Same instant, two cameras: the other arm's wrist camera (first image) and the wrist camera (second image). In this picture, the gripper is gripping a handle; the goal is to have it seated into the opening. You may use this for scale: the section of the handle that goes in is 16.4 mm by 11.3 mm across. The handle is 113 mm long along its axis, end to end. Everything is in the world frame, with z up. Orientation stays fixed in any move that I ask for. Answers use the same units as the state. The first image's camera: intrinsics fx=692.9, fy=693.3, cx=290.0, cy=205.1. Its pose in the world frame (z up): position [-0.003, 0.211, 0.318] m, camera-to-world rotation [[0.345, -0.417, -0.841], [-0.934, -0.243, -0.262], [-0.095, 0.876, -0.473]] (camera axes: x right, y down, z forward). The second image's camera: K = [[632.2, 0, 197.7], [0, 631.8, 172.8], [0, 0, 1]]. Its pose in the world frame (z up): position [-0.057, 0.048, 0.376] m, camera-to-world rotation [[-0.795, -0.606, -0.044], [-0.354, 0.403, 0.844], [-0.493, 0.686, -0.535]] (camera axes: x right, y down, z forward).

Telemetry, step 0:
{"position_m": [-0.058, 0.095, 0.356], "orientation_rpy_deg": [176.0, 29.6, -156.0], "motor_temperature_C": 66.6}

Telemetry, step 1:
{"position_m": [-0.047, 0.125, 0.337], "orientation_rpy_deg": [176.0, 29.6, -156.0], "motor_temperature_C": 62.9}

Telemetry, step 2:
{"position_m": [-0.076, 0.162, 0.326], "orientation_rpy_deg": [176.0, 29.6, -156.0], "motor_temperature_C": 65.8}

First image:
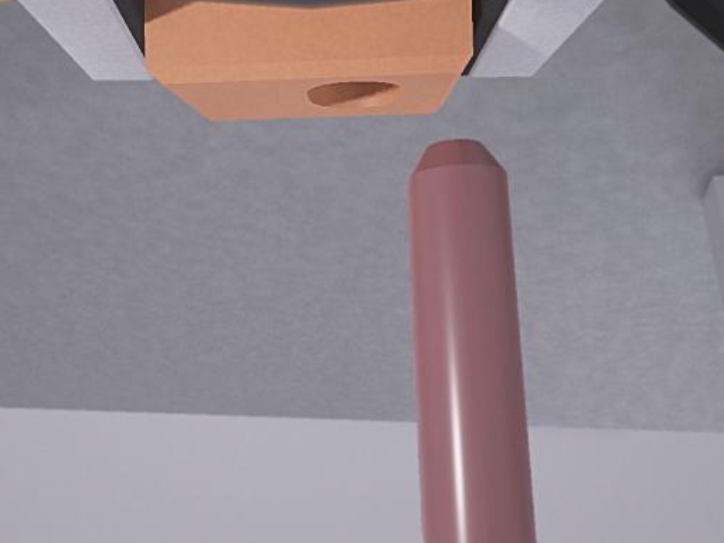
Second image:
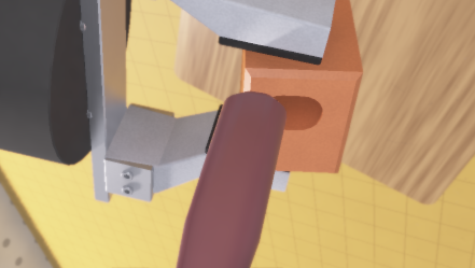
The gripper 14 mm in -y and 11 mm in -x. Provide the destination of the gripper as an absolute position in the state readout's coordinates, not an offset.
[-0.087, 0.148, 0.326]
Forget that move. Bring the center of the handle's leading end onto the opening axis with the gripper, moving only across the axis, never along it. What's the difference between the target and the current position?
[-0.013, 0.007, -0.004]
